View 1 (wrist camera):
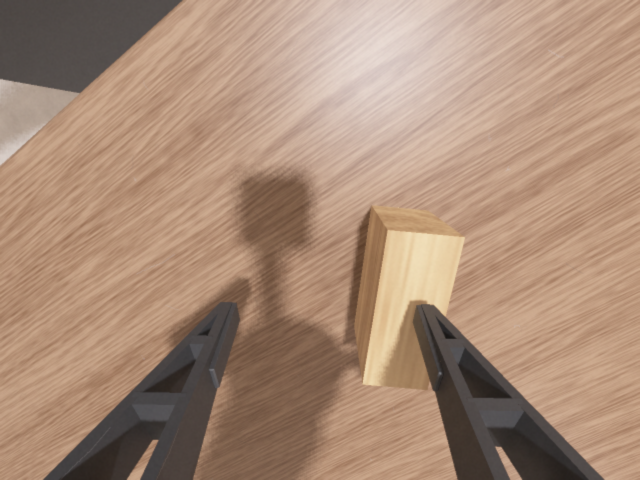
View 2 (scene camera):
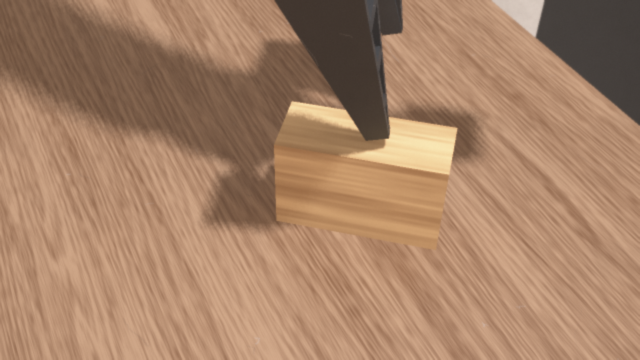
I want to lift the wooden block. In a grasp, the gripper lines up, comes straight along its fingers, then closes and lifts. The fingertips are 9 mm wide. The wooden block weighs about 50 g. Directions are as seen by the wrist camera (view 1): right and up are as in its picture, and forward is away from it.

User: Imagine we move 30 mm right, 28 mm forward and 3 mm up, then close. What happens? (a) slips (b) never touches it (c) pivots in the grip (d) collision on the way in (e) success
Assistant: e

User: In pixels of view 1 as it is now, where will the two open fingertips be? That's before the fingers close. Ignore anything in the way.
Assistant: (318, 291) and (461, 292)

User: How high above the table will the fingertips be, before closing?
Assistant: 20 mm
